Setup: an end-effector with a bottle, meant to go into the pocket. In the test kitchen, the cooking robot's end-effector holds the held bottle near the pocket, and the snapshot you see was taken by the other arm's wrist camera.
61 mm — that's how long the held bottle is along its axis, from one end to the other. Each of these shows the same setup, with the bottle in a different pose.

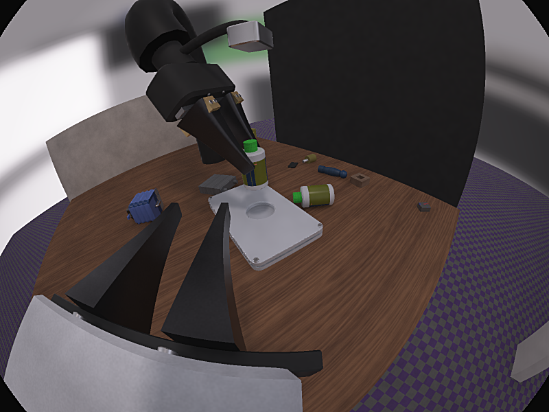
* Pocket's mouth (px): (260, 209)
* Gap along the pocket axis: 42.1 mm

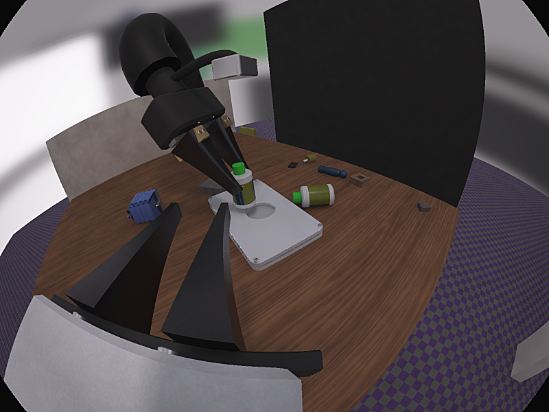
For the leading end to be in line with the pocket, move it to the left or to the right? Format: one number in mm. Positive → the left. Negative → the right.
-19.6
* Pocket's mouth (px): (260, 209)
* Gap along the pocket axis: 10.6 mm
